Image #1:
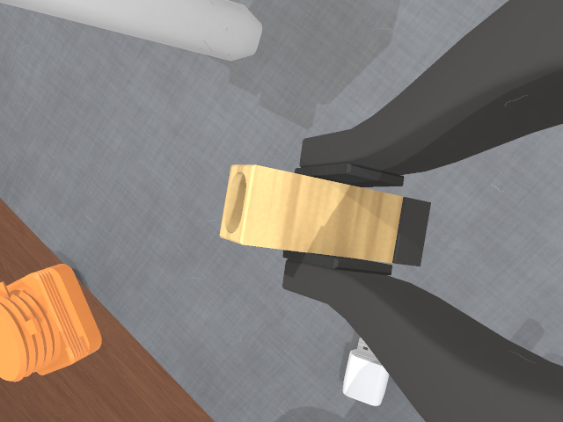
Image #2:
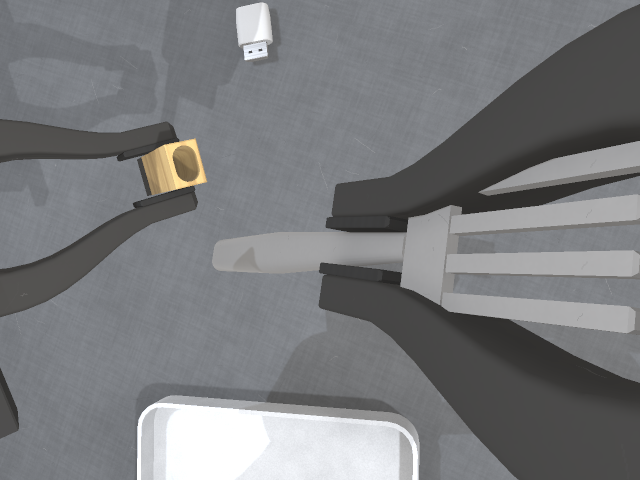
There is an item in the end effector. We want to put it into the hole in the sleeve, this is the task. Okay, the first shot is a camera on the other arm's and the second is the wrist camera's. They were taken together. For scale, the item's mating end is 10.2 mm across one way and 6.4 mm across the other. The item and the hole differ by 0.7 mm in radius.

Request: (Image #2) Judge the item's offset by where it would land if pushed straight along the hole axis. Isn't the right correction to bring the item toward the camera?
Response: Yes
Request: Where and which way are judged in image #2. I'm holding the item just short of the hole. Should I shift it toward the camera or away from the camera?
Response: I should shift it toward the camera.
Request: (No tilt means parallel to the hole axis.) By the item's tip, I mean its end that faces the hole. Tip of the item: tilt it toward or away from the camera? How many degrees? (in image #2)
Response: Toward, 3°
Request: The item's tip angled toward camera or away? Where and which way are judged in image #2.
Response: away
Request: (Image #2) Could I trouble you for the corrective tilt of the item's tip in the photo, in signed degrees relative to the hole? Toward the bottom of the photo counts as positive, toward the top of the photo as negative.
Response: -4°
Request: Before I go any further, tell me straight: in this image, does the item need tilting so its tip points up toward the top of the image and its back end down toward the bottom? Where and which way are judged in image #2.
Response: Yes
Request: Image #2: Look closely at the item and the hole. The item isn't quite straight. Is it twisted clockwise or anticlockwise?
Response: clockwise
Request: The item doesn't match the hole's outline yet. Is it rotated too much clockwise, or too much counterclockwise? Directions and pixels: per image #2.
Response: It's rotated too much clockwise.
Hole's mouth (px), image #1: (235, 202)
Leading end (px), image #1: (255, 38)
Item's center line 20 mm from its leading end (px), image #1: (152, 9)
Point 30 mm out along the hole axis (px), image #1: (62, 173)
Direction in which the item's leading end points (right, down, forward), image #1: [0.86, 0.07, 0.51]
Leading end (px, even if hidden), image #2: (219, 255)
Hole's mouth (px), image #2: (186, 163)
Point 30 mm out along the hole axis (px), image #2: (216, 152)
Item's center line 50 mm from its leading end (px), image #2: (274, 253)
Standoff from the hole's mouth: 0.0 cm
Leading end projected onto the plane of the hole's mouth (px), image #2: (218, 255)
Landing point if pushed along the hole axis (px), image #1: (257, 39)
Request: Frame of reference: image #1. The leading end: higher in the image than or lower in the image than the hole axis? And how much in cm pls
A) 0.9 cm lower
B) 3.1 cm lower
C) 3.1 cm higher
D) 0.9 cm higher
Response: C
